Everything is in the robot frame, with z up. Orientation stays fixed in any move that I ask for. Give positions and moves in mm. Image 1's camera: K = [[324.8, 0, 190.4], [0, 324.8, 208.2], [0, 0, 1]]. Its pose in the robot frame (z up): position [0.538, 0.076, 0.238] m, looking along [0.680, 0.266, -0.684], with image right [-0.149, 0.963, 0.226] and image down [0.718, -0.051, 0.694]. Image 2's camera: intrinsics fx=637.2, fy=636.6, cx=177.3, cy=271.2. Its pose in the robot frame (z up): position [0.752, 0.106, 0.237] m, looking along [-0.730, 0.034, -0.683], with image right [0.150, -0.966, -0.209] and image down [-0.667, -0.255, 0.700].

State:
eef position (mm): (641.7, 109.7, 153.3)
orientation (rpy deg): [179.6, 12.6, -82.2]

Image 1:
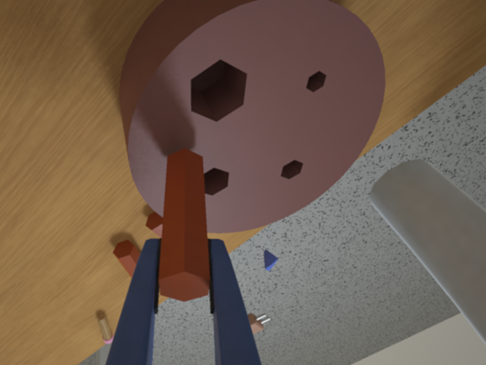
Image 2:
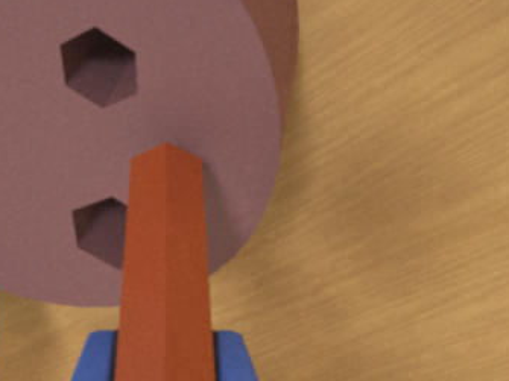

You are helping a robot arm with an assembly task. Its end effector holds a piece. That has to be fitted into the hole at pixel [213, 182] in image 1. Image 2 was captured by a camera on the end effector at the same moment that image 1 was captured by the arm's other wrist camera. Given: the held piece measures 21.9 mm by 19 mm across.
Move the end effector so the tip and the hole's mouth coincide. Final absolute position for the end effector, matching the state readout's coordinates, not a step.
(662.7, 133.0, 143.9)
